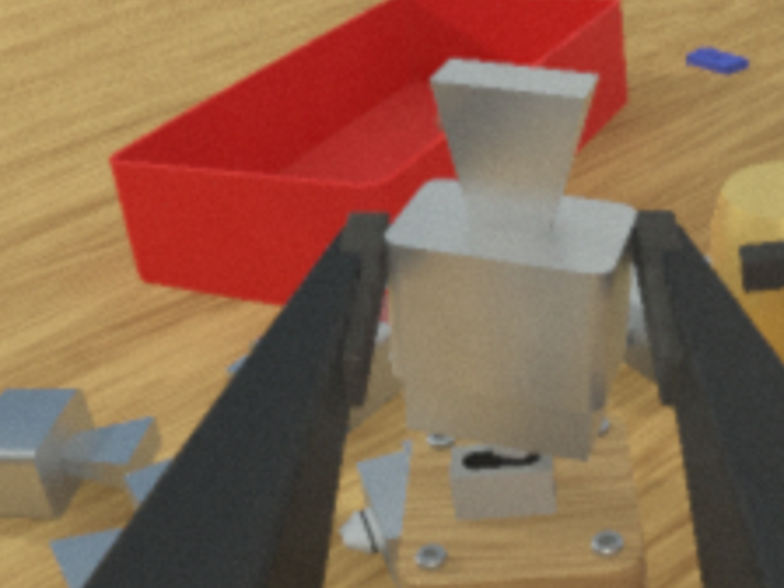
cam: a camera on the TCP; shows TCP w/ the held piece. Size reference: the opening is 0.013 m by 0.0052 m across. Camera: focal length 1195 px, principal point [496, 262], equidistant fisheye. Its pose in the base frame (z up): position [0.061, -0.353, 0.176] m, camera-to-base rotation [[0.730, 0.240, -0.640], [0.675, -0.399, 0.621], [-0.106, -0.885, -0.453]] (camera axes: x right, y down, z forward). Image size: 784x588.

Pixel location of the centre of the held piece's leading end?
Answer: [509, 453]
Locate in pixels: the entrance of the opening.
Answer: [501, 458]
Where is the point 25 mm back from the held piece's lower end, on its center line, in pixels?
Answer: [511, 322]
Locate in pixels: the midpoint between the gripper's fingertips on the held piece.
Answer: [511, 232]
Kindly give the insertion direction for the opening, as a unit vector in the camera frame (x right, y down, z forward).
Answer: [0.11, 0.89, 0.45]
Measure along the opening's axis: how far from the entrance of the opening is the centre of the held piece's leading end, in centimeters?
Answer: 0.1 cm
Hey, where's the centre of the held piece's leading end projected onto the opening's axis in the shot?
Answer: [500, 455]
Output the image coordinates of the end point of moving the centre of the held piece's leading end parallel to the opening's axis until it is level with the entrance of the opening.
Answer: [510, 456]
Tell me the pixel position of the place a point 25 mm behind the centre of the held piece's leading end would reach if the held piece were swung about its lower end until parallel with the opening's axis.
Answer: [493, 319]
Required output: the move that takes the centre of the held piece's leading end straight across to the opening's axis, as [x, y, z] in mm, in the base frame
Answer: [-0.8, -1.3, 0.0]
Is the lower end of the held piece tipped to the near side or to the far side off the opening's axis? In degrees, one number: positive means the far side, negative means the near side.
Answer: +3
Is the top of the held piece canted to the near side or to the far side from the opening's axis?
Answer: Near side
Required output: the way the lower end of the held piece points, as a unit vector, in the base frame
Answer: [-0.11, -0.04, -0.99]
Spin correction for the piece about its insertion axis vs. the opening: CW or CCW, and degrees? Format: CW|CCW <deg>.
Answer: CCW 16
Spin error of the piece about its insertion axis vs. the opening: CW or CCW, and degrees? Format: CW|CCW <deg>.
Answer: CW 16
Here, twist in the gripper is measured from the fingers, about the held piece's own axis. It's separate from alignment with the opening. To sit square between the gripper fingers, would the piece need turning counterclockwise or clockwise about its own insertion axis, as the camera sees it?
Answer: Counterclockwise
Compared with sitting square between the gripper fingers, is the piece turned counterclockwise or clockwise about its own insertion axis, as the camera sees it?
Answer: Clockwise
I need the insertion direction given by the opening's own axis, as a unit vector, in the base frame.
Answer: [0.00, 0.00, -1.00]
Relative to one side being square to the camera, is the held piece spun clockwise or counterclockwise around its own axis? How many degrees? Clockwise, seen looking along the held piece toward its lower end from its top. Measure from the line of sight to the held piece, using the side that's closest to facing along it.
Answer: 15 degrees clockwise
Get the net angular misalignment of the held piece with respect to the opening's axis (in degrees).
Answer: 7
